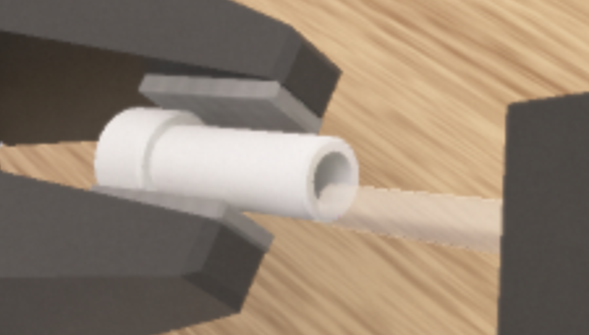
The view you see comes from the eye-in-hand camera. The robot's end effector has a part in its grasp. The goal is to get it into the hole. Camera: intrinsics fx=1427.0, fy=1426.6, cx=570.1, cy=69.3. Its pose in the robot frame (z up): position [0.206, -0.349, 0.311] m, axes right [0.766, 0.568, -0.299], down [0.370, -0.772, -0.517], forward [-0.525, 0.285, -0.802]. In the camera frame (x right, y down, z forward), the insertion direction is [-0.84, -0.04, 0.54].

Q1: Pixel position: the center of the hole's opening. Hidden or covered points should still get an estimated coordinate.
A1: [333, 179]
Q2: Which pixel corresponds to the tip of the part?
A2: [328, 204]
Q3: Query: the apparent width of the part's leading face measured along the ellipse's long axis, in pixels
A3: 43
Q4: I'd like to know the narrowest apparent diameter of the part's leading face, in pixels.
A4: 21
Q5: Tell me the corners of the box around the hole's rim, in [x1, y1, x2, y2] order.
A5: [313, 151, 352, 208]
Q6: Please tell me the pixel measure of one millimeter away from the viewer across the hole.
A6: 6.8
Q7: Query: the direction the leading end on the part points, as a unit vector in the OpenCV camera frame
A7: [-0.93, -0.08, 0.35]
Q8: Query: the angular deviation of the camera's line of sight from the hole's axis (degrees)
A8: 48
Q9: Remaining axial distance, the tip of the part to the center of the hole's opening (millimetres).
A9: 1.6 mm
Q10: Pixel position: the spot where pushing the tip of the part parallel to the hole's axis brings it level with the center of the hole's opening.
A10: [316, 203]
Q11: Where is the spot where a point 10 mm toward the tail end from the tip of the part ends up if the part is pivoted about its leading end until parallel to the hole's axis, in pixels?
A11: [407, 213]
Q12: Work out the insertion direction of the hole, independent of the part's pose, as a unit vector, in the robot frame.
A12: [-0.94, -0.29, -0.17]
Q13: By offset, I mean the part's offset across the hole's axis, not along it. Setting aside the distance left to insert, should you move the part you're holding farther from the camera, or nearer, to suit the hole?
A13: Farther
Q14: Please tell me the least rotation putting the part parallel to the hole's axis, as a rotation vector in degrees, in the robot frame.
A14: [4, -11, -4]
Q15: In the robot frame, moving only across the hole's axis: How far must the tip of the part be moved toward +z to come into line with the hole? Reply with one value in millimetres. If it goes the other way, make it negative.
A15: -0.8
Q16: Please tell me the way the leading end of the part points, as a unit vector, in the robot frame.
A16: [-0.93, -0.37, 0.04]
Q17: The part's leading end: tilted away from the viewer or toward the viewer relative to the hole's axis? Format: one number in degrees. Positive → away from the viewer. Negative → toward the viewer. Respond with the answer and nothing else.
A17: -13
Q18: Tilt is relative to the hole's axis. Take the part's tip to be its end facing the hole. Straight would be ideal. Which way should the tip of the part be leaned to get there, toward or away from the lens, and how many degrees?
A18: Away from the lens, 13°
